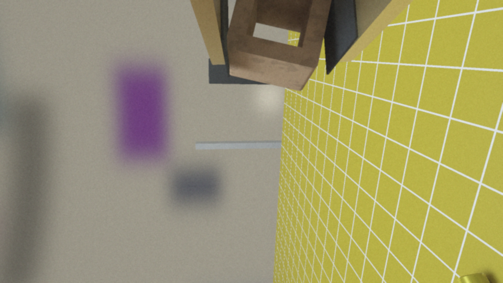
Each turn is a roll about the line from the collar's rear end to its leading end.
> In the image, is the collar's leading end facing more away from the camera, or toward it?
away
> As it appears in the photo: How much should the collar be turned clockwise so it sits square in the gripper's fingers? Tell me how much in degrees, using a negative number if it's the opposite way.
-15
